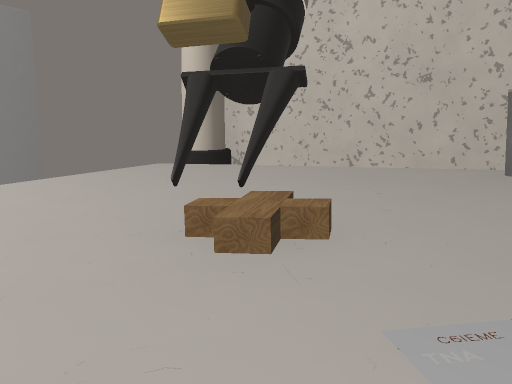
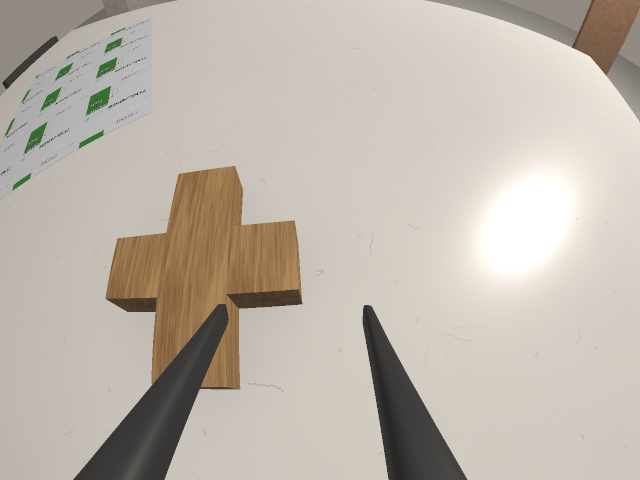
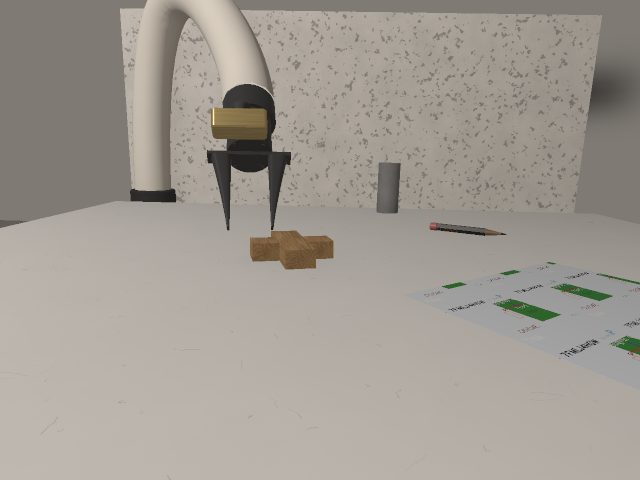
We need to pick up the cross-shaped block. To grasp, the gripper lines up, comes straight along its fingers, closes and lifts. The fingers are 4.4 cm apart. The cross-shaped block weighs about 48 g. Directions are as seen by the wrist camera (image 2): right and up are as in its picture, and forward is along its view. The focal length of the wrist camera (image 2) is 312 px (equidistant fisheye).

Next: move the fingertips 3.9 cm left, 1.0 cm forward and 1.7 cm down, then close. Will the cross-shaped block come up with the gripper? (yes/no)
yes

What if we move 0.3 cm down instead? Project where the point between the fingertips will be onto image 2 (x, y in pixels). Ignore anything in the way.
(295, 324)
